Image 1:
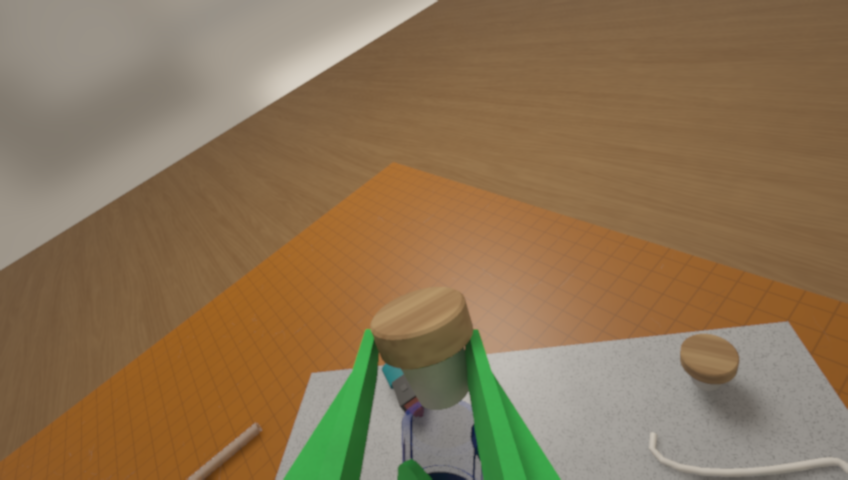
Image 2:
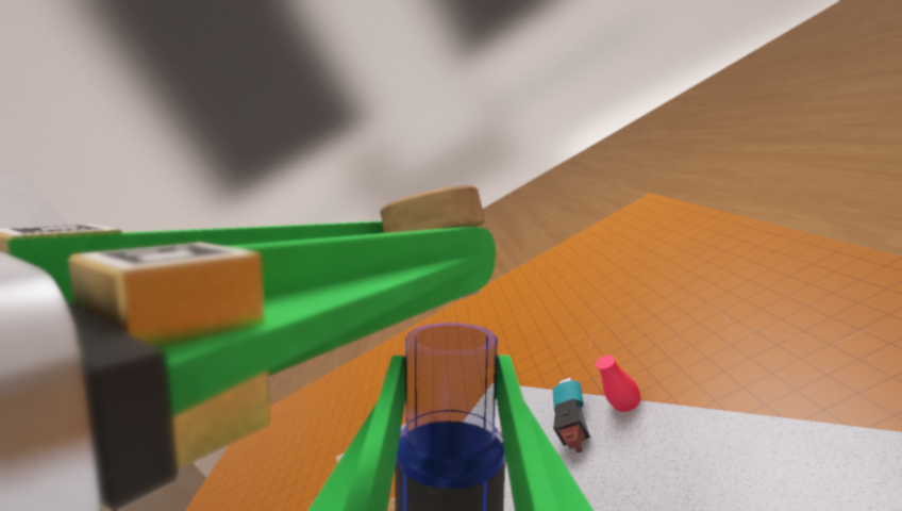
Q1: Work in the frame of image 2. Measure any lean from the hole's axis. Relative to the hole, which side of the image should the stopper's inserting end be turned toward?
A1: Left
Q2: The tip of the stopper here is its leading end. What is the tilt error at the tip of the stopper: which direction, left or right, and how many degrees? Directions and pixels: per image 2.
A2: Right, 14.1°
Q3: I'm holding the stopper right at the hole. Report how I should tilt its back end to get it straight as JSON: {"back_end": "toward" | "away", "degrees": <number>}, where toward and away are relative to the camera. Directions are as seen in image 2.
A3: {"back_end": "toward", "degrees": 9.0}
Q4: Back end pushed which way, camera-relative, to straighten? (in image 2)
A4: Toward the camera.
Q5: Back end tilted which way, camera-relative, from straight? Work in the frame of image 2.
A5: Away from the camera.
